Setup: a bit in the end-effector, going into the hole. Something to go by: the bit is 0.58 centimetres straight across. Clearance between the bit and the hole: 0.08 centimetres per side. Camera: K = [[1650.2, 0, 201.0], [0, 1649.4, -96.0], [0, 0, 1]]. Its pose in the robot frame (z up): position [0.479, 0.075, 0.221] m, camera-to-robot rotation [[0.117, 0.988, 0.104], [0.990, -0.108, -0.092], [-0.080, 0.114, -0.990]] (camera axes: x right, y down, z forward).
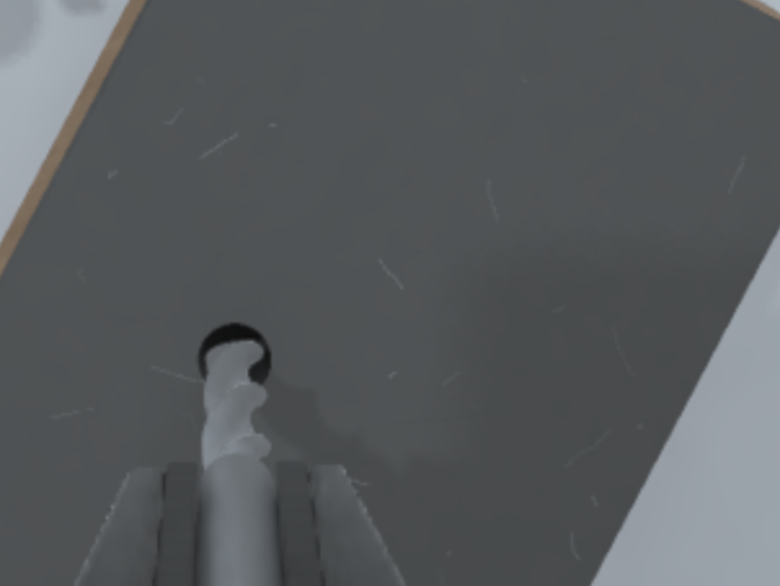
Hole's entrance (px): (234, 360)
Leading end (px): (234, 355)
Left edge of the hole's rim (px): (197, 359)
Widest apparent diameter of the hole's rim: 74 px
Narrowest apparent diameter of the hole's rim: 73 px
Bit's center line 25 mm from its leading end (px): (236, 433)
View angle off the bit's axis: 15°
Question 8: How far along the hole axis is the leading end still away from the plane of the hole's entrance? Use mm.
Can't tell exactly when looking along the axis: roughly 0 to 12 mm. A look from the side would help.
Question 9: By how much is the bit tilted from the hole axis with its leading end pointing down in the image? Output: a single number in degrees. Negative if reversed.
0
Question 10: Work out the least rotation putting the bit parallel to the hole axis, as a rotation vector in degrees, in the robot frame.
[0, 0, 0]
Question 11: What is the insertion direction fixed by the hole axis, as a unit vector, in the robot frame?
[0.11, -0.08, -0.99]
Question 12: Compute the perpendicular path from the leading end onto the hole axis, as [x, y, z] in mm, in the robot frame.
[0.8, -0.1, 0.1]
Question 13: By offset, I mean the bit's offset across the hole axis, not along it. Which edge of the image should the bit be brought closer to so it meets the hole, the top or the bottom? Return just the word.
bottom
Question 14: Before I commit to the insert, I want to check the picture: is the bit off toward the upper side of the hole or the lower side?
It's off toward the upper side in the picture.
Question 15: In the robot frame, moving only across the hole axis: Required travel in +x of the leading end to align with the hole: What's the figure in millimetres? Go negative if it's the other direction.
0.8
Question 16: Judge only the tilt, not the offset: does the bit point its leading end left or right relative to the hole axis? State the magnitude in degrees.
0°
